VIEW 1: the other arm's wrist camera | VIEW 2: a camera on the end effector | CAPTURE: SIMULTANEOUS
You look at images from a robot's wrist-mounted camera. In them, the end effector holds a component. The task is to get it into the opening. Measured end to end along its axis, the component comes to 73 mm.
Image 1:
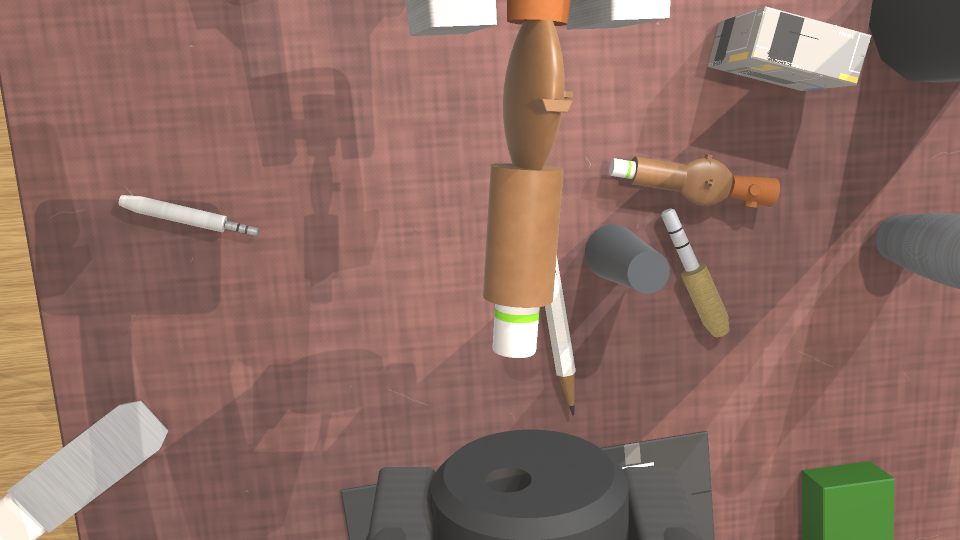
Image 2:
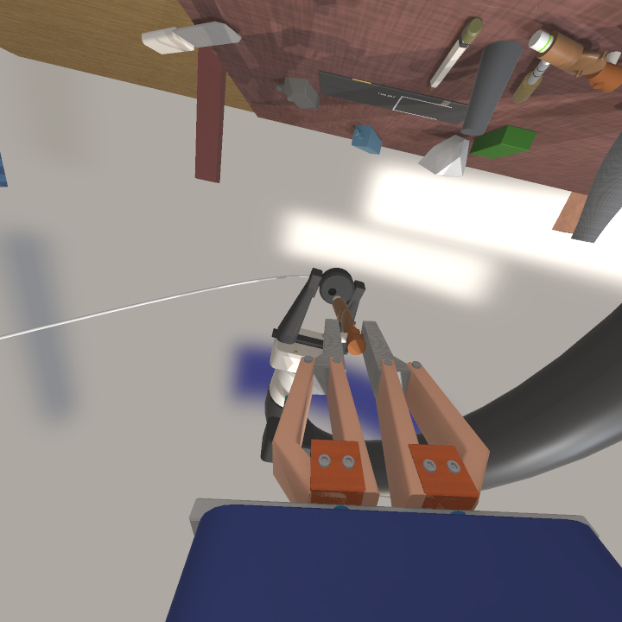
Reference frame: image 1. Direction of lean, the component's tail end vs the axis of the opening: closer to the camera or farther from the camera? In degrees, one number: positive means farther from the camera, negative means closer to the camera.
2
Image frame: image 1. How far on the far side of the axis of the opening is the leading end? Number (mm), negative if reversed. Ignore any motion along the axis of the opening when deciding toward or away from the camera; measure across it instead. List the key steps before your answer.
Image 1: leading end at [514, 350], opening at [508, 479]
Image 2: leading end at [336, 299], opening at [332, 291]
Let g be the gap along the axis, d the offset away from image 1's camera, and s the offset to the right in image 1
s ≈ 2.0 mm
In image 1 it looks 21.0 mm out along the axis: 0.86 g + 0.51 d = 21.0
In image 2 it looks 7.3 mm out along the axis: 0.4 g - 0.81 d + 0.43 s = 7.3
Solving: g = 22.5 mm, d = 3.2 mm
Answer: 3.2
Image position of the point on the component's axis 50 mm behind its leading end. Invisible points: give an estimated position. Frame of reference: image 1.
[535, 46]
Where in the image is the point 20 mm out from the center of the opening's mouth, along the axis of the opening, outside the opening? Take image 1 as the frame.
[503, 372]
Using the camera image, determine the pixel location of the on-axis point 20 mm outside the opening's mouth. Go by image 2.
[333, 300]
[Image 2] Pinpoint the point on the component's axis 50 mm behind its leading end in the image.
[349, 328]
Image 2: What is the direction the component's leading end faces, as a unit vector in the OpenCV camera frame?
[-0.10, -0.44, 0.89]
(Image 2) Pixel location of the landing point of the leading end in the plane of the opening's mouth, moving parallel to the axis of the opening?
[335, 289]
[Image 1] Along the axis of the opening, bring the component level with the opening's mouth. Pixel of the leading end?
[519, 470]
